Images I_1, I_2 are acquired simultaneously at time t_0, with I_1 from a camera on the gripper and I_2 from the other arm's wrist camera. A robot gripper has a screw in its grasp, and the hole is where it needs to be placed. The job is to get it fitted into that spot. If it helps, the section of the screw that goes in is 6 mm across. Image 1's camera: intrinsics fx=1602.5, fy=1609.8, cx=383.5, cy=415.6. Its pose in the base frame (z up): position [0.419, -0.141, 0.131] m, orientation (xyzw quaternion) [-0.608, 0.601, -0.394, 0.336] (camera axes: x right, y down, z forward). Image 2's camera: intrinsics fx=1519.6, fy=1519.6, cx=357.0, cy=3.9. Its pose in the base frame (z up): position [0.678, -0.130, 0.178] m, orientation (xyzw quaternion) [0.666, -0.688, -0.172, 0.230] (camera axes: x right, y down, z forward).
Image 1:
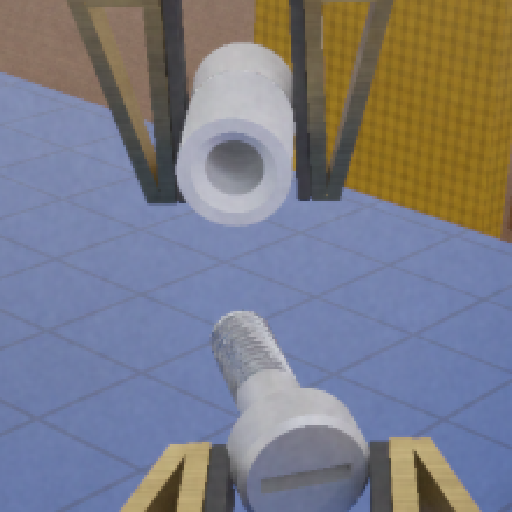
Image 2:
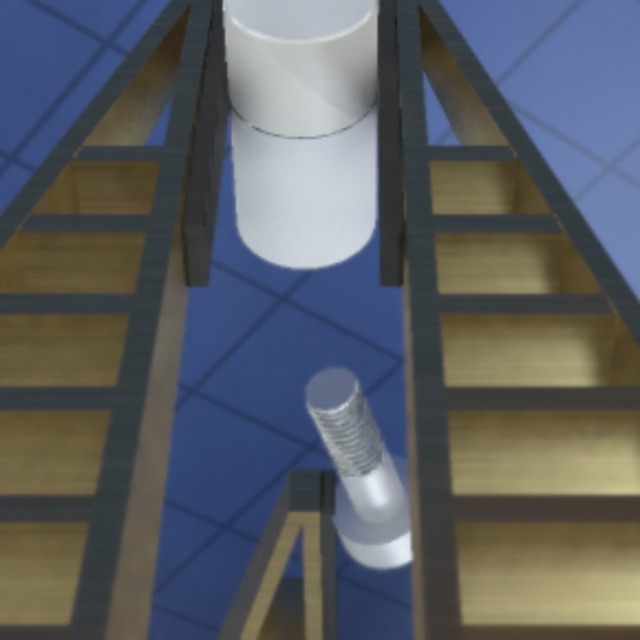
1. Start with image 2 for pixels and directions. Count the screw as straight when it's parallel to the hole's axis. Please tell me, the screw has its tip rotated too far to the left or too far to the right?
Too far to the left.
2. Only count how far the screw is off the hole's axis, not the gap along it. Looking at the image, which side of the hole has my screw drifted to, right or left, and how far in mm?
Right, 1.9 mm
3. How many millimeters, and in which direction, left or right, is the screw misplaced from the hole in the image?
1.9 mm, right
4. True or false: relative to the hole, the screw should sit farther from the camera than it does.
False
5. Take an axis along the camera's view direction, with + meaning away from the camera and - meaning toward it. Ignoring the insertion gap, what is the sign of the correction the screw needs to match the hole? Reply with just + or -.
-
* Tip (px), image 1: (239, 336)
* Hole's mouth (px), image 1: (234, 173)
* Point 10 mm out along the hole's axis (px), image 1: (229, 211)
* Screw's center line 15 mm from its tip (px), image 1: (277, 416)
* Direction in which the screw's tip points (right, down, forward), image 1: [-0.29, -0.50, 0.81]
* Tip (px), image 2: (330, 388)
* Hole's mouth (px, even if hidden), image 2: (306, 217)
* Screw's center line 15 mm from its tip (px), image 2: (367, 473)
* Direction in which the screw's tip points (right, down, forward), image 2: [-0.27, -0.77, -0.58]
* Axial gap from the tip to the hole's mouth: 29.2 mm
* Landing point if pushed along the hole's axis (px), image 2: (327, 184)
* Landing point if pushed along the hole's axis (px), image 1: (252, 209)
